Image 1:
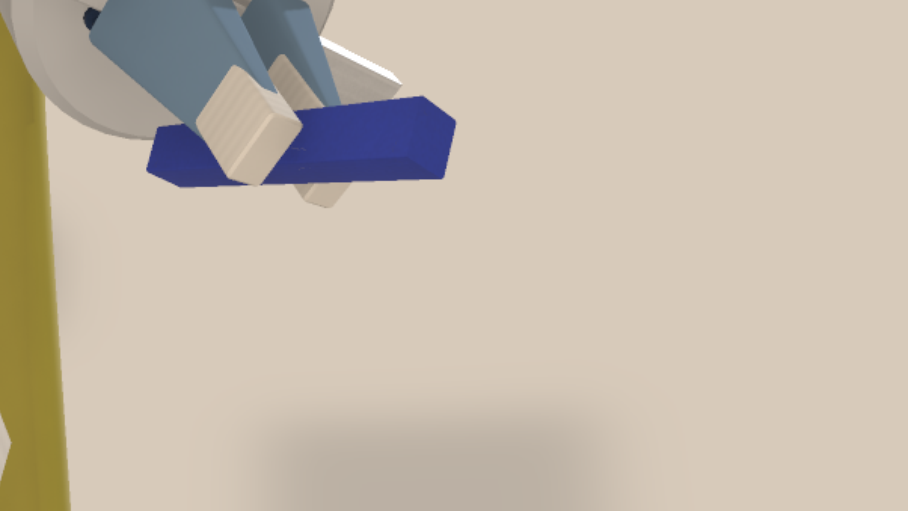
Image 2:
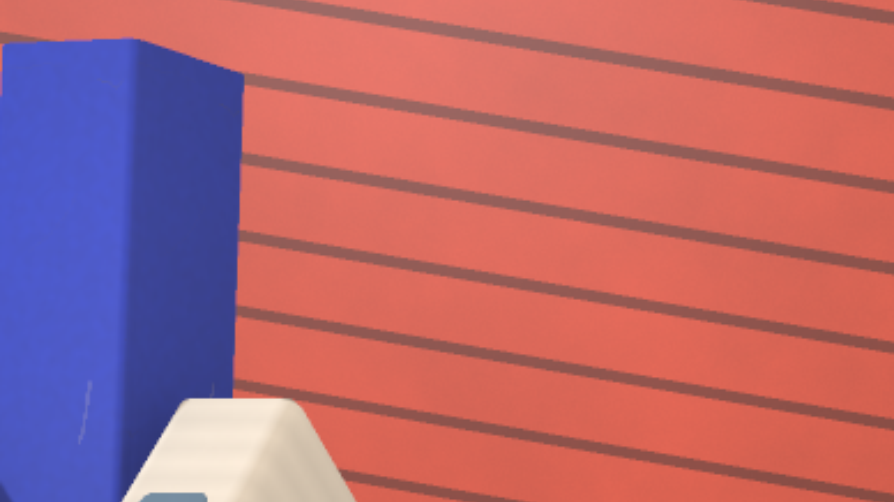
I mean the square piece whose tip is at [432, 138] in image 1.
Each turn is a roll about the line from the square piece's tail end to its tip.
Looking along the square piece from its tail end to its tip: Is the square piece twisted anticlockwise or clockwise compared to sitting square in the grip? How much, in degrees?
Anticlockwise, 8°
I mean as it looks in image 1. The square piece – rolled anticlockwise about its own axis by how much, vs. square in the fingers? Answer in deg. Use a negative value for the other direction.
-8
